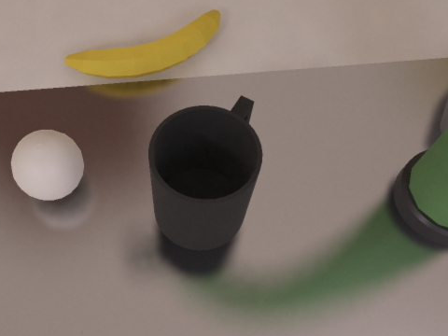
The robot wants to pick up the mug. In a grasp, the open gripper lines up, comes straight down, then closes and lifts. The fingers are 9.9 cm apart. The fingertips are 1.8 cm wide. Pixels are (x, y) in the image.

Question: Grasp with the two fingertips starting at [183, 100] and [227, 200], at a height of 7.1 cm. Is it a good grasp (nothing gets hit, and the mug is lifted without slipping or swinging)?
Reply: No.
